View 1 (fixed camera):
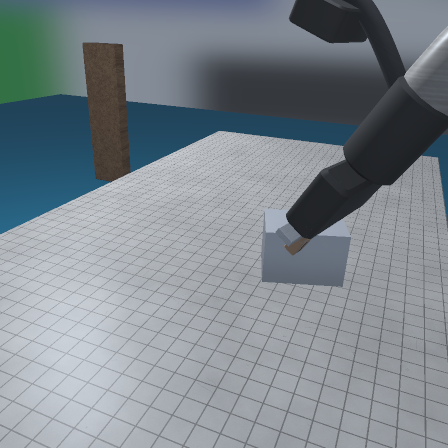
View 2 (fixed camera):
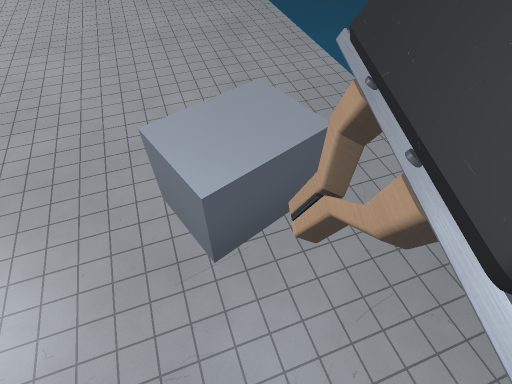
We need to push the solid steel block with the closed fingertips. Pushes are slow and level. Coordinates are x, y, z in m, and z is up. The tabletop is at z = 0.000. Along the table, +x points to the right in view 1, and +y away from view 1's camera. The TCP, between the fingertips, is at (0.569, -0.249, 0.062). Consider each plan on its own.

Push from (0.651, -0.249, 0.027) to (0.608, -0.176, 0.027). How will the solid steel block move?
It slides, and turns counterclockwise by about 25° (seen from above).

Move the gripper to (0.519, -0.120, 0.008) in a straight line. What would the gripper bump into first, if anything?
The solid steel block

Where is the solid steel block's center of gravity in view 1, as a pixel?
(302, 246)

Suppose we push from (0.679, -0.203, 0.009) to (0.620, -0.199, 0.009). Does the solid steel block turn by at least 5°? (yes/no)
yes

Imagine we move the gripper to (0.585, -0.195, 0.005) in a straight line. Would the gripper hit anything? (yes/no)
yes

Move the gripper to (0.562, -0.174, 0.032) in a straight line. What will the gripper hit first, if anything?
The solid steel block
